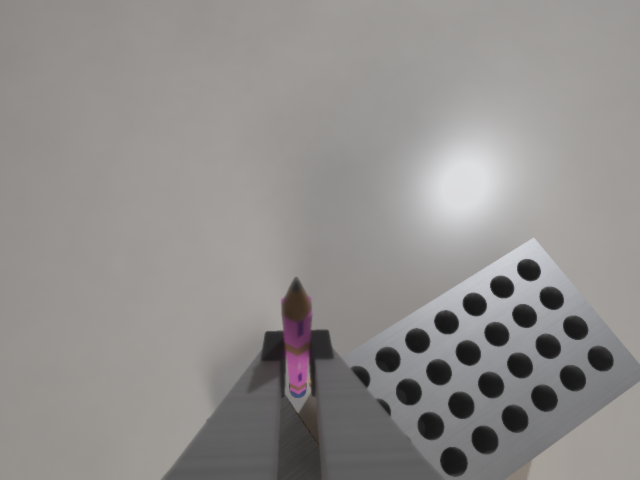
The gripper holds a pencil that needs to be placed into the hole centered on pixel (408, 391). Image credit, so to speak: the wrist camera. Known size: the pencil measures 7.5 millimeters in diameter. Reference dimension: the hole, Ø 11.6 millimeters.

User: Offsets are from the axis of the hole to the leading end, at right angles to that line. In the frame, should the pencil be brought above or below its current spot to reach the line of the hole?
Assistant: Below
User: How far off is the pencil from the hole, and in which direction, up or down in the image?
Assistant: 1 mm up
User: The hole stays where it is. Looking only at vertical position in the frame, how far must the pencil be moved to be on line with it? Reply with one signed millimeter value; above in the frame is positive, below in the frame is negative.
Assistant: -1 mm
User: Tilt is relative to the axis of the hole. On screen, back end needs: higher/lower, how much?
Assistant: Lower, 2.8°
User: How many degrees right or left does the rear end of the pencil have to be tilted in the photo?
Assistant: 2.8° left.
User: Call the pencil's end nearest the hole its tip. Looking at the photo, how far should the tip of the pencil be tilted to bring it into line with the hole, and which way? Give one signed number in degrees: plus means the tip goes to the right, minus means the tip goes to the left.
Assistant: 2.8°
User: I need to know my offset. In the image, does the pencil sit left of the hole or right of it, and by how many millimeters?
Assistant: Left of it, 49 mm
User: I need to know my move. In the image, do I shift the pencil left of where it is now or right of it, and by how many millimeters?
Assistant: Right of it, 49 mm
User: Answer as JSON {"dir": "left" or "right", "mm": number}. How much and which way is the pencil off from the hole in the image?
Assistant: {"dir": "left", "mm": 49}
